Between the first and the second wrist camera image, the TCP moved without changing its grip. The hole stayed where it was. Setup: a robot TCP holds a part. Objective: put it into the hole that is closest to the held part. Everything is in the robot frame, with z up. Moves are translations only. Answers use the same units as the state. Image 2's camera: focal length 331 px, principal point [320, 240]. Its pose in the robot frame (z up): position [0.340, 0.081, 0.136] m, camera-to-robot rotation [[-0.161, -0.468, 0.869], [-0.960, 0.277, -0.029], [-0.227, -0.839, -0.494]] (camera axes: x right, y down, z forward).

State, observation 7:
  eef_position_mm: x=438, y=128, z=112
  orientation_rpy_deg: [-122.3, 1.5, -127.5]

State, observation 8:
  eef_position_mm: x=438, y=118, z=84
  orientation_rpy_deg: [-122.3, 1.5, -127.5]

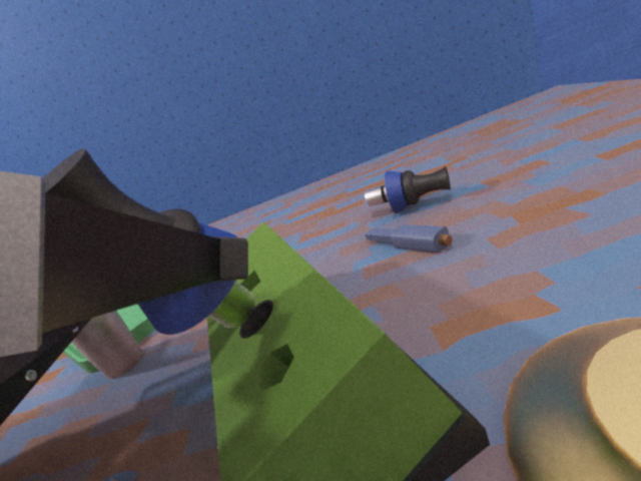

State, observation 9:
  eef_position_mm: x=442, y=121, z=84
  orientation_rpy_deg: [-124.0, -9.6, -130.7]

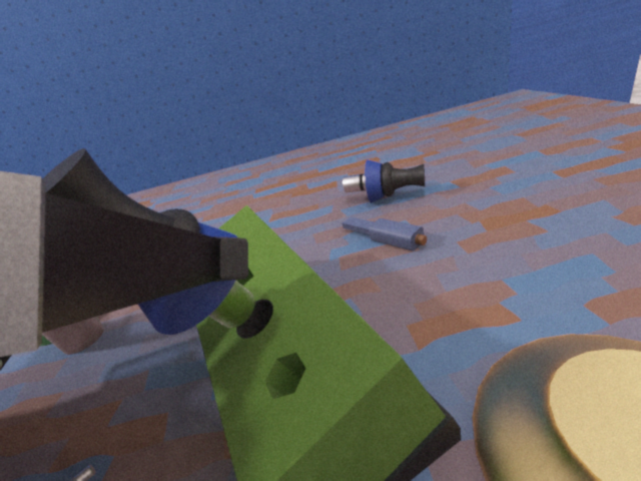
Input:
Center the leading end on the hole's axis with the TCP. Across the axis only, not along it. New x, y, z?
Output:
x=442, y=119, z=85
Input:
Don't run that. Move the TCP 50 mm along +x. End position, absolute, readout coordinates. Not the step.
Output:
x=492, y=121, z=84
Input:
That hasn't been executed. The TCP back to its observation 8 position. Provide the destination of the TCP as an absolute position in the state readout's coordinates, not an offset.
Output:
x=438, y=118, z=84
